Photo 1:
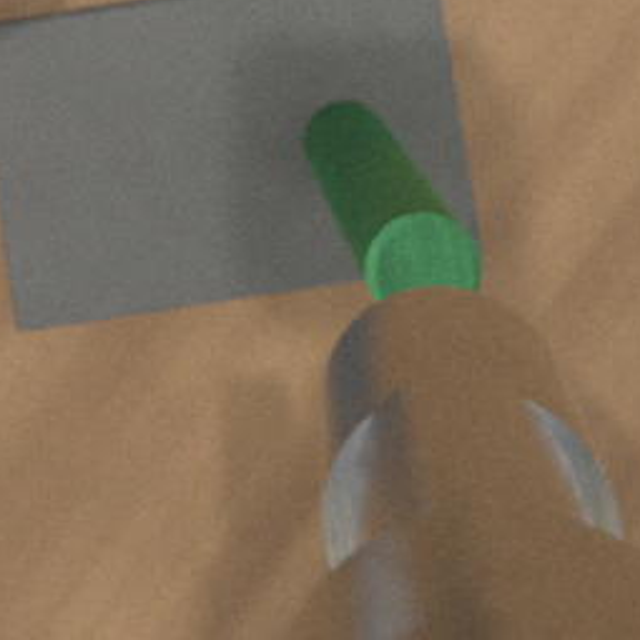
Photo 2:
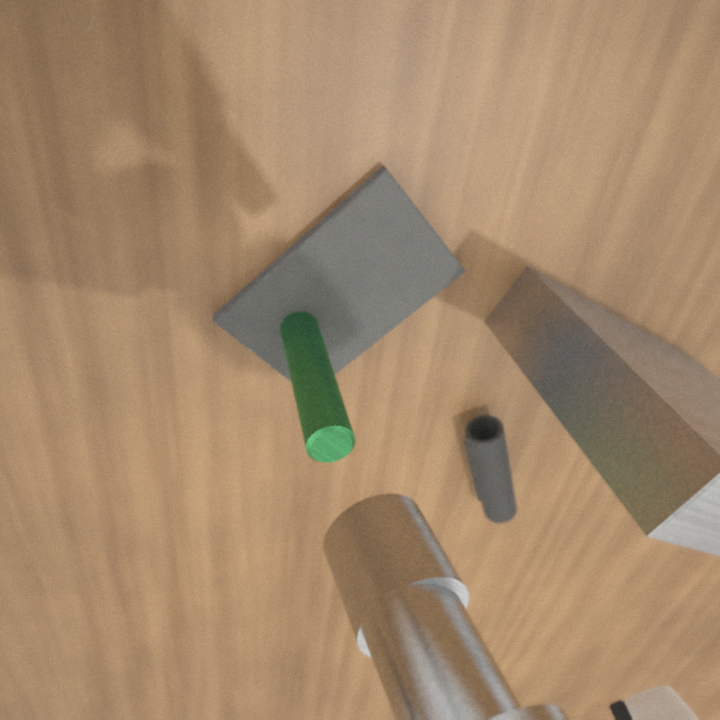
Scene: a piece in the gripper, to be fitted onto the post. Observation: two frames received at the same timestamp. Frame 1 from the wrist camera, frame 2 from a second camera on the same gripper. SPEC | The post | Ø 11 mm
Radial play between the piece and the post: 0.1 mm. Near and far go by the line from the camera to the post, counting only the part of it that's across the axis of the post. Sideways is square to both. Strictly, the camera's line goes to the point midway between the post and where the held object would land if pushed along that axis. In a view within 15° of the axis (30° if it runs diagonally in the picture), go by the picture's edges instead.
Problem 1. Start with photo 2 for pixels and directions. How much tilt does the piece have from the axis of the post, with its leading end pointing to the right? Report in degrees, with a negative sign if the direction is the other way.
-7
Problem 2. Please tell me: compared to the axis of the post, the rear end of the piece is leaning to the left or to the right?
Right
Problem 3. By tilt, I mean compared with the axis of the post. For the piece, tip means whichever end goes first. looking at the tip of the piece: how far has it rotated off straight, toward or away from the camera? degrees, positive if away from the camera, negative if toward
+3°
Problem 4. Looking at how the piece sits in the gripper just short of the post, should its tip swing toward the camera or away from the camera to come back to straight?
Its tip should swing 3° toward the camera.
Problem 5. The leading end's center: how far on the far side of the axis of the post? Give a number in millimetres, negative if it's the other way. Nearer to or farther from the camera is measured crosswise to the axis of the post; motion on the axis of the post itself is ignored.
-2.6
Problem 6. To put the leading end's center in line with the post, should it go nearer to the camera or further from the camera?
Further
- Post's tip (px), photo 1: [425, 273]
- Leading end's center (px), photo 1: [444, 407]
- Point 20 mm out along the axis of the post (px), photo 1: [477, 360]
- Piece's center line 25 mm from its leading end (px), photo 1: [482, 593]
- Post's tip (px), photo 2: [331, 447]
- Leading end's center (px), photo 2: [372, 531]
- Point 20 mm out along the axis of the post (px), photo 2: [351, 521]
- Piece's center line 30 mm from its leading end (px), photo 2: [450, 695]
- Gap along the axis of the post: 25.4 mm
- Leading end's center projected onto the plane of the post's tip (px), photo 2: [343, 434]
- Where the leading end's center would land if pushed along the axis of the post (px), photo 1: [384, 288]
